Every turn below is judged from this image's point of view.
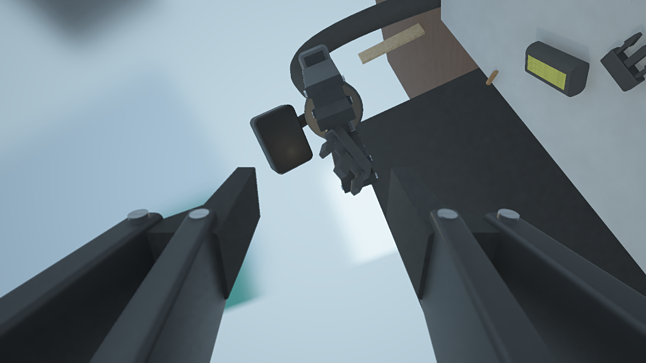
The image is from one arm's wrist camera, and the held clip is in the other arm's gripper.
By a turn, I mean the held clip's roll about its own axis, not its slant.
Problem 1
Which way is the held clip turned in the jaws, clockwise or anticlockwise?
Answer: Anticlockwise

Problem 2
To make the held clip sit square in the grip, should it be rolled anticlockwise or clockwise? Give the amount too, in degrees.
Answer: Clockwise, 19°
